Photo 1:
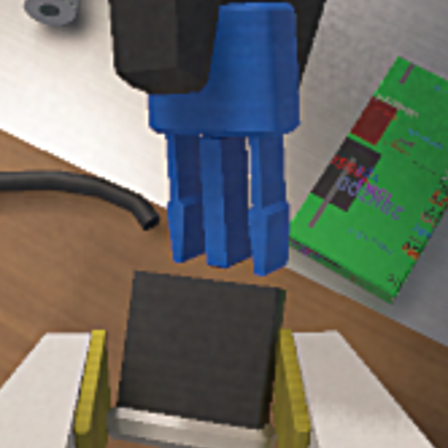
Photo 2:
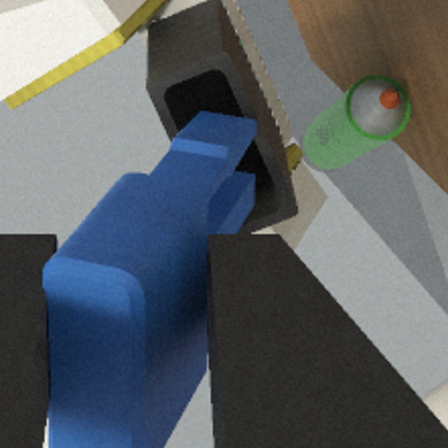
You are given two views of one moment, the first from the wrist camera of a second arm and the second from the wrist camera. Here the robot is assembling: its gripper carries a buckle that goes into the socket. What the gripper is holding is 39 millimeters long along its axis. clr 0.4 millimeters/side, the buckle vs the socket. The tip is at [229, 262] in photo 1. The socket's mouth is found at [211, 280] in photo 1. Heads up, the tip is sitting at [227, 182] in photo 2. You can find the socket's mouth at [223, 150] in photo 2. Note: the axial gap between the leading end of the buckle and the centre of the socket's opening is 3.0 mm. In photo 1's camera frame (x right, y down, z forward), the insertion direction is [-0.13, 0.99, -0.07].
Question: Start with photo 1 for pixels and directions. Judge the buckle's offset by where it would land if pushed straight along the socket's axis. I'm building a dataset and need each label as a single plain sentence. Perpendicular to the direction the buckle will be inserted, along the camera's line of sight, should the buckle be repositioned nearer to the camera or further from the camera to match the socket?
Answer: It should be repositioned further from the camera.

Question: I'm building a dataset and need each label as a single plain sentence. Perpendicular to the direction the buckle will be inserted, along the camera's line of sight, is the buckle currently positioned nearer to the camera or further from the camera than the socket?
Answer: It is positioned nearer to the camera.

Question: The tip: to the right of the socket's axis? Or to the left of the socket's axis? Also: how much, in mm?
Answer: right, 2.4 mm

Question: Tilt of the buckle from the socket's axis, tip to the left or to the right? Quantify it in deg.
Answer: right, 9.6°

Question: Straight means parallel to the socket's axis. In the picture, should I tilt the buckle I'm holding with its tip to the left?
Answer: Yes

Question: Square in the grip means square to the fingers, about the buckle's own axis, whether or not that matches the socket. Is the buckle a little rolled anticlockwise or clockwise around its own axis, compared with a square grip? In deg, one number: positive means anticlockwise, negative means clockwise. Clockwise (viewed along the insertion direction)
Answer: 0.6

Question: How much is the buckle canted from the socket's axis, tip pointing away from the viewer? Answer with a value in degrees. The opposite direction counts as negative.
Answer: 19.4

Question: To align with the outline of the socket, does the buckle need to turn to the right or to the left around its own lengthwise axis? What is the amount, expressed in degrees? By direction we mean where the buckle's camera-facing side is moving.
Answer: right, 23.4°

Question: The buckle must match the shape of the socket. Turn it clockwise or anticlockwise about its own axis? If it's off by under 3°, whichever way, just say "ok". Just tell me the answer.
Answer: anticlockwise

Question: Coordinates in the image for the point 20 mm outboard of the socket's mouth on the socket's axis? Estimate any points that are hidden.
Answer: [227, 154]

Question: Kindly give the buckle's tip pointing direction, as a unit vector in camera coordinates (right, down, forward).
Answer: [0.07, 0.97, 0.25]

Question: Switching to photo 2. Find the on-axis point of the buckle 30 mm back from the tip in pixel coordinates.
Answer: [128, 326]

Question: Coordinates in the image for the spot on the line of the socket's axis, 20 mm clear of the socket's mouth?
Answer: [232, 231]

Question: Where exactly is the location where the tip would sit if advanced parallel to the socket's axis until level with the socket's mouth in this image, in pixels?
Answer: [226, 170]

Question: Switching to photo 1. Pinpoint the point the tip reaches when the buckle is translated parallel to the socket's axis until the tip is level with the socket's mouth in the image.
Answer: [227, 282]
